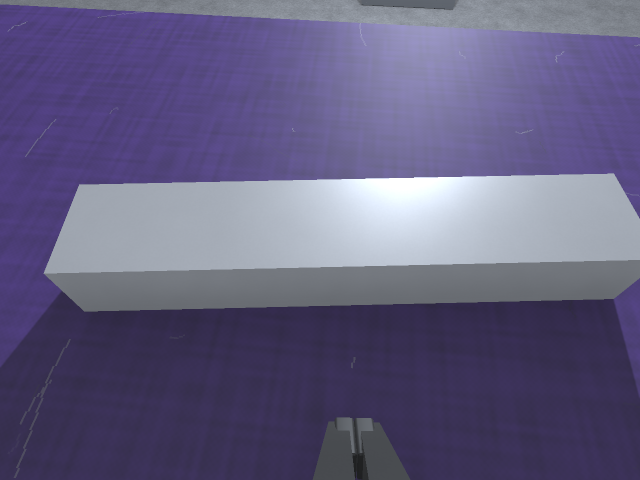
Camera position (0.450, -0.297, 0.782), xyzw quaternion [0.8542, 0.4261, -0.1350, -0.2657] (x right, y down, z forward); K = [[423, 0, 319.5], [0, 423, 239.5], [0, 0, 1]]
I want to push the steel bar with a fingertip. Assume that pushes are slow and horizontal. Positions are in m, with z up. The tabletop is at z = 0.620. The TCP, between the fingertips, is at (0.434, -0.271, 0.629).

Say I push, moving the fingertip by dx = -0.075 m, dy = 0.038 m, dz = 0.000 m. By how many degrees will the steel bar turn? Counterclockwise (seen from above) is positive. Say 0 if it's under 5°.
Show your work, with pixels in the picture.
The push goes from (353, 429) to (311, 229).
In the picture, it goes mostly up.
The center of mass is at (349, 242). Projected to the push's height, it's at (348, 250).
The push's line passes left of the center of mass.
Pushing up, left of the center of mass, turns it clockwise.
Answer: -17
